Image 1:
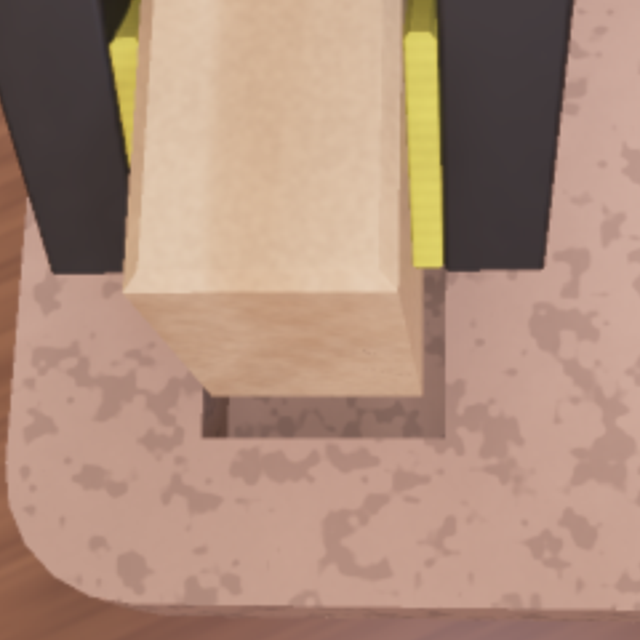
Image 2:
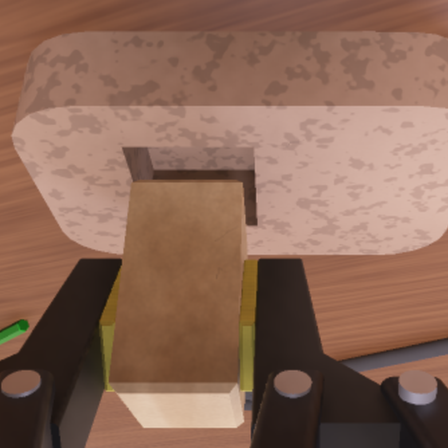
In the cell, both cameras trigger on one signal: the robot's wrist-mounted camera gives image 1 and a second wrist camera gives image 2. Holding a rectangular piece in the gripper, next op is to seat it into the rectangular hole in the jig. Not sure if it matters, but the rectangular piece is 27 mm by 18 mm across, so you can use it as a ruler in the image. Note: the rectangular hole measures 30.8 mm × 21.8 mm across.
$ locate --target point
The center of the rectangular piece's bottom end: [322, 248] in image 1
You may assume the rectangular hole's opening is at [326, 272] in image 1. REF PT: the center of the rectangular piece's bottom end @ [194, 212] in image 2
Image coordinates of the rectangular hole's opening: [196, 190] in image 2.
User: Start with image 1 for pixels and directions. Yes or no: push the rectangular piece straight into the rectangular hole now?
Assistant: Yes. It's lined up and straight, so slide it straight in.
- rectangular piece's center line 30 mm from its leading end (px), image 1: [272, 113]
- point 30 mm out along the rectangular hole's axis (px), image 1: [280, 148]
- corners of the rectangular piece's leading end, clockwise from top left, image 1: [240, 120], [411, 117], [408, 385], [228, 385]
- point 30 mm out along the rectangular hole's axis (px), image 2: [185, 356]
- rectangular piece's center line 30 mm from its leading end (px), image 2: [184, 386]
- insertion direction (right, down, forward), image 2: [0.00, -0.85, 0.53]
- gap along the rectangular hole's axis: 4.7 mm
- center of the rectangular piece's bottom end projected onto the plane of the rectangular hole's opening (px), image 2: [196, 188]
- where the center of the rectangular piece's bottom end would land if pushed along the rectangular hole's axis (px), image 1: [328, 265]

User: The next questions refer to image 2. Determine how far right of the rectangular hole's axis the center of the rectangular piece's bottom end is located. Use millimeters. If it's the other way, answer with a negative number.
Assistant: 0.0
